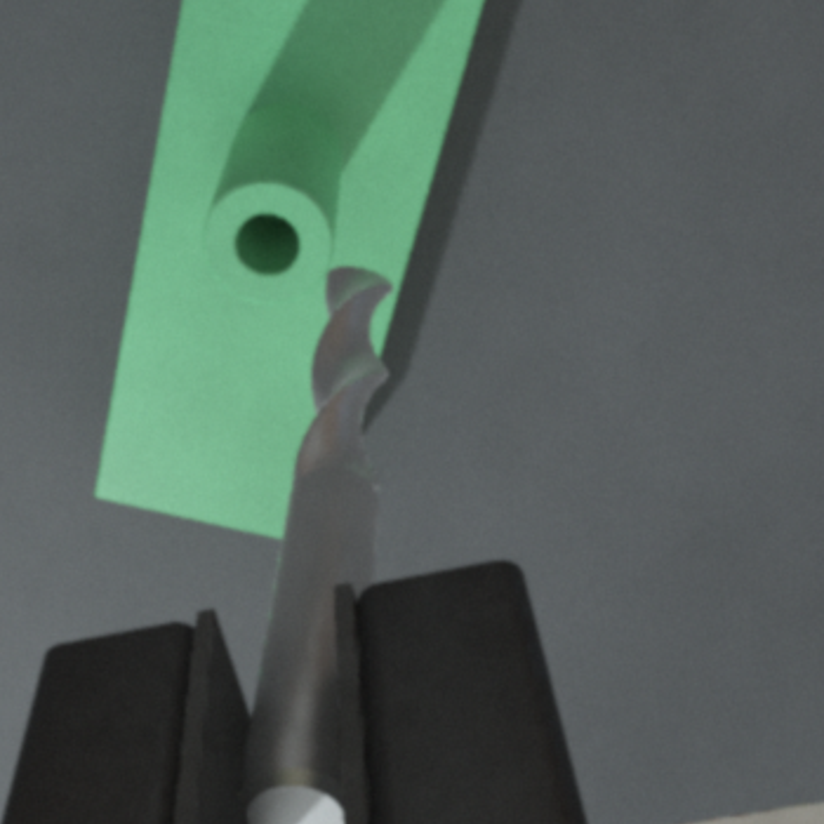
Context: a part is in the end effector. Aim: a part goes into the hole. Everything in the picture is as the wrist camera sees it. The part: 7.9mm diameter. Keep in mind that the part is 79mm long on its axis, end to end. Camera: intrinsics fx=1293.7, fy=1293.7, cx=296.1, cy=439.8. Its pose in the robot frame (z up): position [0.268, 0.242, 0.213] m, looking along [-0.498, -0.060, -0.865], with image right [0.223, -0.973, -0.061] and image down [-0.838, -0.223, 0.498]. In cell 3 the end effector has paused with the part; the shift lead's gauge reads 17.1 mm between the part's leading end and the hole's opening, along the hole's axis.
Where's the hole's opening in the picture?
[267, 244]
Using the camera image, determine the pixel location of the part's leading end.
[360, 281]
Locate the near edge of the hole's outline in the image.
[271, 213]
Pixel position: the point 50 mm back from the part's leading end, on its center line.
[328, 545]
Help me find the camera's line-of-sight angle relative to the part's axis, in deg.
26 degrees
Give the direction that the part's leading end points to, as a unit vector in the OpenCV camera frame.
[0.09, -0.54, 0.84]
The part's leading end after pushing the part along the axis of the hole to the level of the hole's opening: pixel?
[362, 228]
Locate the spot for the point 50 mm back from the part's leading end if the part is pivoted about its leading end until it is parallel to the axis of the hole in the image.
[348, 522]
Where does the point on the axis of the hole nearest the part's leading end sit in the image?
[255, 298]
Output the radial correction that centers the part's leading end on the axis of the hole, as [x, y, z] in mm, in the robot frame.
[-5.1, 11.2, 0.0]
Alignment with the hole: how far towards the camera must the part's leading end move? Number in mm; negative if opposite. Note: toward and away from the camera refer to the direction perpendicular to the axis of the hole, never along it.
-4
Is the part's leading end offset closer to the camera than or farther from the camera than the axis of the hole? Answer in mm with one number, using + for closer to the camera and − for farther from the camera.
4
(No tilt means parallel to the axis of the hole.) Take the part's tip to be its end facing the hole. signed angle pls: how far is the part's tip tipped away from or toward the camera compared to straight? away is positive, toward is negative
-3°
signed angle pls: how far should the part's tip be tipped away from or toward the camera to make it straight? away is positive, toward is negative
+3°
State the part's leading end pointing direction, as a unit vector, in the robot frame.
[0.05, -0.02, -1.00]
